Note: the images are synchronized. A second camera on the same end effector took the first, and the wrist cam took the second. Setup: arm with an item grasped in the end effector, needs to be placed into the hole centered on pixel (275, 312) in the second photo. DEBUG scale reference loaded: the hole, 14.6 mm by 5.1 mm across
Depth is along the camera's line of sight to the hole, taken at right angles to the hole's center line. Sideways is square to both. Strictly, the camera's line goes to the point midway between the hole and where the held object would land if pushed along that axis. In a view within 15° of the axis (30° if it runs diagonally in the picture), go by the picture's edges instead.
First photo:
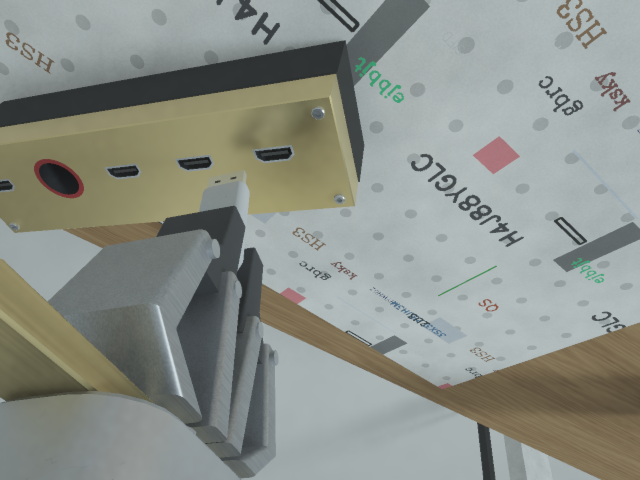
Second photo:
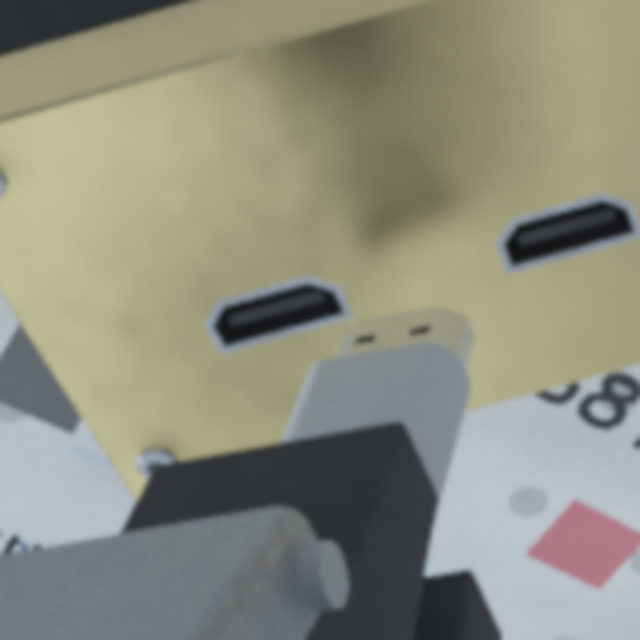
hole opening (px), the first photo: (274, 154)
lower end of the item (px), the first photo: (228, 177)
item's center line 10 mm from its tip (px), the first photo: (226, 194)
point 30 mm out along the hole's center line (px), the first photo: (255, 204)
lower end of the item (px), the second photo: (407, 328)
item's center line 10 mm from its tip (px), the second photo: (388, 385)
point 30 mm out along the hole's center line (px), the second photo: (256, 477)
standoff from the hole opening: 12 mm
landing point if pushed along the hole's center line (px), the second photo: (407, 270)
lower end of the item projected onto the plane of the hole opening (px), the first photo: (237, 160)
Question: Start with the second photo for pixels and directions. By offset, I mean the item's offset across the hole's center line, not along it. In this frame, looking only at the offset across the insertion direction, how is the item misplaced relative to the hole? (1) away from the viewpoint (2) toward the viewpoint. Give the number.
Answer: 2
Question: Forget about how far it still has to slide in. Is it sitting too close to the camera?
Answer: Yes
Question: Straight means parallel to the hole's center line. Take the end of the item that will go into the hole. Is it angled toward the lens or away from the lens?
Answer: Toward the lens
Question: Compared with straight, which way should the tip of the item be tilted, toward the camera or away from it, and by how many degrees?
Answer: Away from the camera, 4°
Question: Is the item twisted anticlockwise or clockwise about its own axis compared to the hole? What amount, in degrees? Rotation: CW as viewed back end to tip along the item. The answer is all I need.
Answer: 0 deg
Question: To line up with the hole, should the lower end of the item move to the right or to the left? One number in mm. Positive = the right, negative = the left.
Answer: -14
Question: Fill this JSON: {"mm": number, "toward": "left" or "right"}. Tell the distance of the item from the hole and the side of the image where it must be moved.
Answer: {"mm": 14, "toward": "left"}
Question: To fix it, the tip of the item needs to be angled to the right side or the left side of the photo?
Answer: It needs to be angled to the left side.
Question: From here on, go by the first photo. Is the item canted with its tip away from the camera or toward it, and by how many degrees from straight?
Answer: Tip away from the camera, 6°
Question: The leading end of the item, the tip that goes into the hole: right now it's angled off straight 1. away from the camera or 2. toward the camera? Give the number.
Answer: 1
